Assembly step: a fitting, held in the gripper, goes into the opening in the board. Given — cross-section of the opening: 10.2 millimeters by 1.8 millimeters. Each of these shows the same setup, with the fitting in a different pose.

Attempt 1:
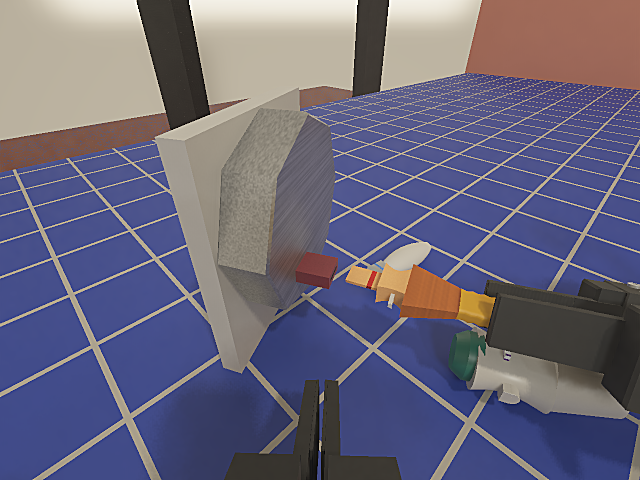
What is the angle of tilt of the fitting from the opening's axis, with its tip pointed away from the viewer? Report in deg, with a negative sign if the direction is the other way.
4
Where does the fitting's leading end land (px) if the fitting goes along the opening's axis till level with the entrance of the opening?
(334, 270)
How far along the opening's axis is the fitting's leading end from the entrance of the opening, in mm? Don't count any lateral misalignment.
7.1 mm

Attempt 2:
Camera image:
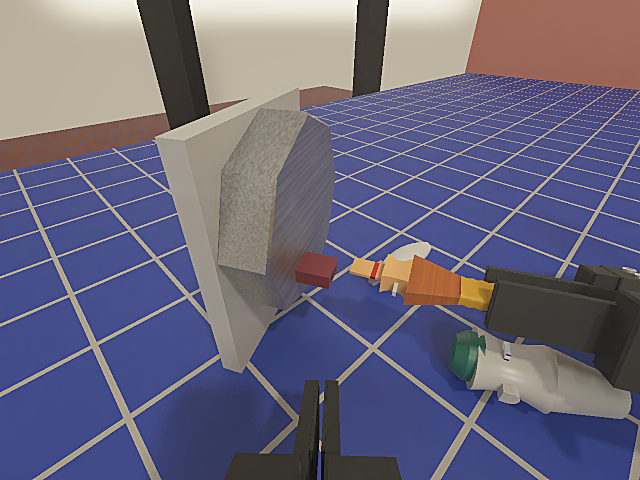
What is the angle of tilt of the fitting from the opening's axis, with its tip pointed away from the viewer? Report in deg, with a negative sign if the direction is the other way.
2
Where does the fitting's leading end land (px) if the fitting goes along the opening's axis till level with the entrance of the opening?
(337, 262)
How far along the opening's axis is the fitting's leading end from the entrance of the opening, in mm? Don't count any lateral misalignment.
7.4 mm

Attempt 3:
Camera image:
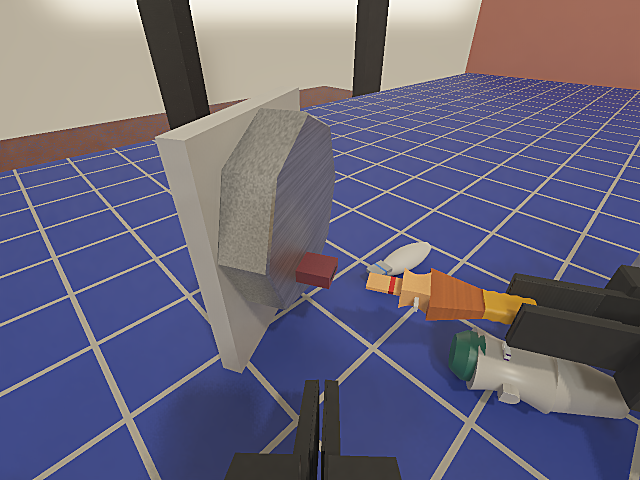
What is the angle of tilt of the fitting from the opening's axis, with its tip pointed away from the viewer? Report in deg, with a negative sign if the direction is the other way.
0
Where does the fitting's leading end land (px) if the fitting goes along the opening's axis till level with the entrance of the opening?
(333, 273)
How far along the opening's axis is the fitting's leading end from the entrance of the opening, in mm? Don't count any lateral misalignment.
16.4 mm

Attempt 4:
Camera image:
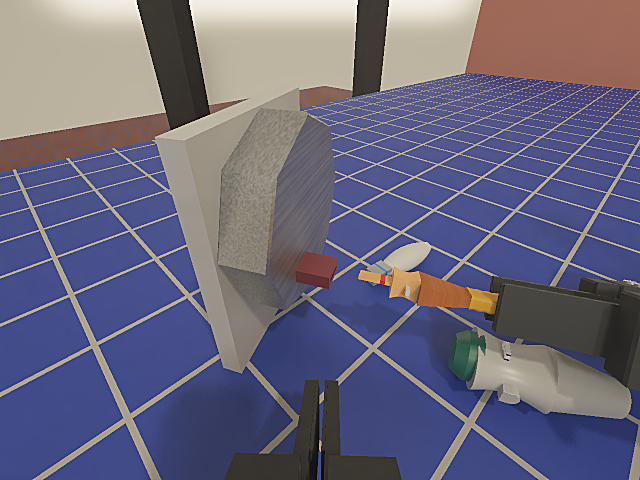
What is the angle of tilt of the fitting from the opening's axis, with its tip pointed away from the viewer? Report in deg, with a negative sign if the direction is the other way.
-3
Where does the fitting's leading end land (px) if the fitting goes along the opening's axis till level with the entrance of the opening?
(335, 269)
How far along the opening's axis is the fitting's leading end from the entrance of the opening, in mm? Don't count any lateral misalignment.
11.7 mm

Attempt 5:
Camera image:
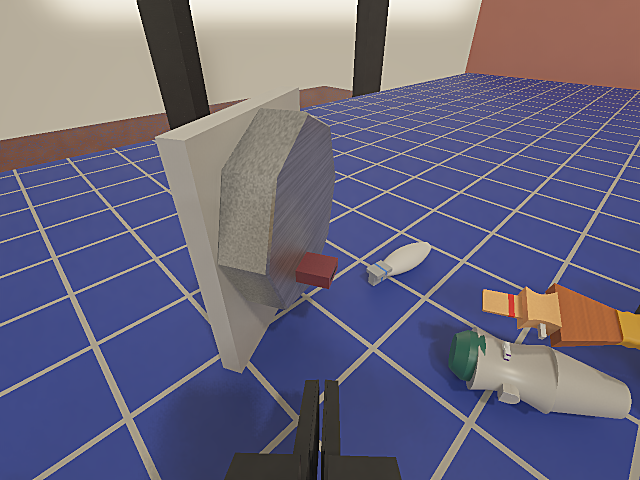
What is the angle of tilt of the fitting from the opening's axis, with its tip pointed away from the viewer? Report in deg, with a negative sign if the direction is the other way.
0
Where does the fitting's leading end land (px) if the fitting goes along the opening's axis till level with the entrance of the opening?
(336, 269)
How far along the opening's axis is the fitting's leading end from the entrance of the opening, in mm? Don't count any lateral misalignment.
66.2 mm
